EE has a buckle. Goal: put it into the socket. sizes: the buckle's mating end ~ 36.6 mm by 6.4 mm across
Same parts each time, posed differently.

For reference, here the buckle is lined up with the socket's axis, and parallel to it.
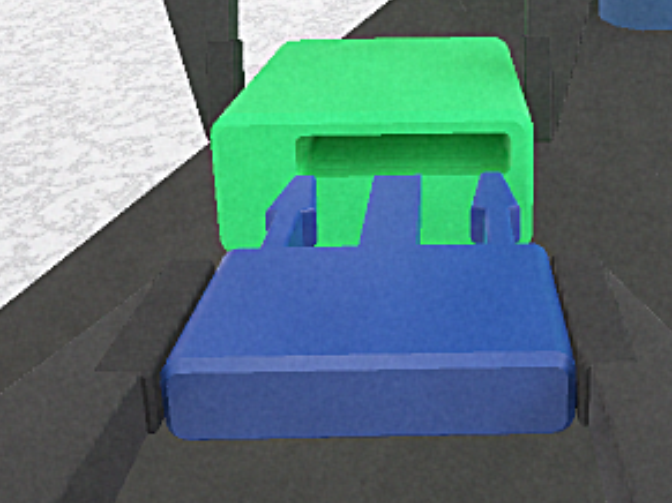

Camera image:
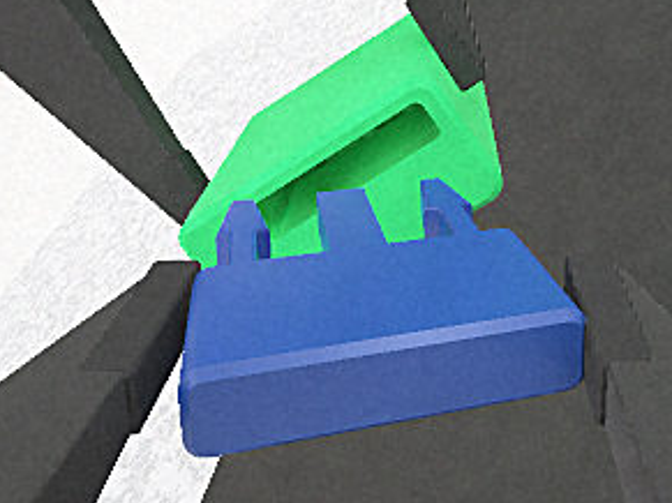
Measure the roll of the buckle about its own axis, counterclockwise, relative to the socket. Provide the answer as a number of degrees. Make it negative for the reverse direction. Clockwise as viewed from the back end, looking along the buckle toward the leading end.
-33

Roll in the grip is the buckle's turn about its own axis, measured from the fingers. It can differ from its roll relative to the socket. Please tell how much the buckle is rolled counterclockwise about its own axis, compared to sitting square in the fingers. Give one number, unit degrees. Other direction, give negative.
1

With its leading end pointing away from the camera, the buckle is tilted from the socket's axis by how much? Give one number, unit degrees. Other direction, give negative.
9

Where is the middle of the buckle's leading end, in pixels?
[340, 208]
